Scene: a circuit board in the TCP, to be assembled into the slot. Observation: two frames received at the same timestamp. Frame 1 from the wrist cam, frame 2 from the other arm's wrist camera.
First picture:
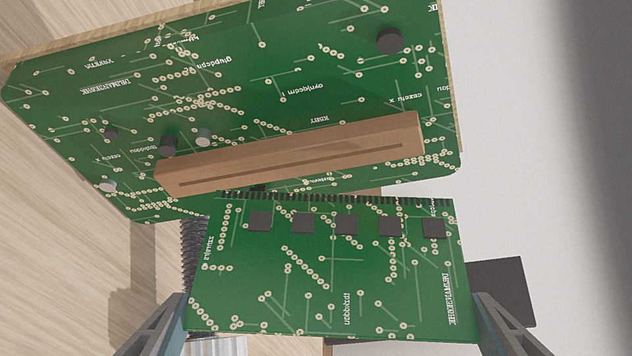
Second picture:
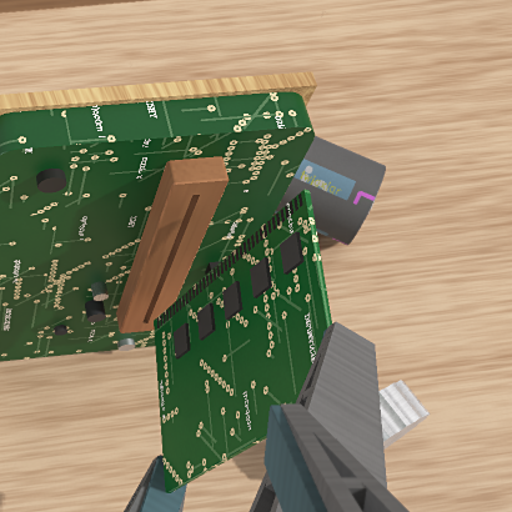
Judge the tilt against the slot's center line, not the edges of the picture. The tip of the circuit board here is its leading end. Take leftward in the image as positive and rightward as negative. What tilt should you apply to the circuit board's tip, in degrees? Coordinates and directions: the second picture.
7°

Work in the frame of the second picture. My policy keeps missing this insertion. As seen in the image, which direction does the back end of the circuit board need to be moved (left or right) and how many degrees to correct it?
Right, 7 degrees

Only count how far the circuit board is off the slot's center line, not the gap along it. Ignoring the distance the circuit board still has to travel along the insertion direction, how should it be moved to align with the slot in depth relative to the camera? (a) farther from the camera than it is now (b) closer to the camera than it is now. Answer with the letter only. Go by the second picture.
a

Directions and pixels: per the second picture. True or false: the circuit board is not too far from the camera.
True

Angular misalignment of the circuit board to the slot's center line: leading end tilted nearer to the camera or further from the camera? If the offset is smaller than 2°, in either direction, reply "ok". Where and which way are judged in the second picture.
Further

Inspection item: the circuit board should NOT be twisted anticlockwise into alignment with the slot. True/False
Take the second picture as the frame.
False

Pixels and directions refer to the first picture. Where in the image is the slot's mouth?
(284, 166)

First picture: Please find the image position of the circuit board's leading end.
(333, 195)

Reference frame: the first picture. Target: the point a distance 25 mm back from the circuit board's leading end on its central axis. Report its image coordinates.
(331, 254)

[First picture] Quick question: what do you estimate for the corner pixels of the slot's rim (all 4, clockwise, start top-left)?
(180, 182), (396, 143), (397, 147), (183, 186)

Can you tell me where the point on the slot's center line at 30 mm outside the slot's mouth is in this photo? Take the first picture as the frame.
(278, 242)

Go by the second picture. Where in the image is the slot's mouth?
(167, 266)

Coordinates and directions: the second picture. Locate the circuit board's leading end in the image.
(222, 262)

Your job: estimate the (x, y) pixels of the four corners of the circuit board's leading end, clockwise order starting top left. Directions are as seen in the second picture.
(156, 317), (299, 192), (305, 193), (160, 318)

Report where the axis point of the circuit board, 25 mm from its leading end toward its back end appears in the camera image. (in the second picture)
(232, 345)

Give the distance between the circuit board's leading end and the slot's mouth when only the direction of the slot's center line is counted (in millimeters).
7.1

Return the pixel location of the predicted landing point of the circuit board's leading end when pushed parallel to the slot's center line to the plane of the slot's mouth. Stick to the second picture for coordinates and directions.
(217, 239)

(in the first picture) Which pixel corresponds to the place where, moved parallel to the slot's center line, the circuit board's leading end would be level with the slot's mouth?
(333, 178)
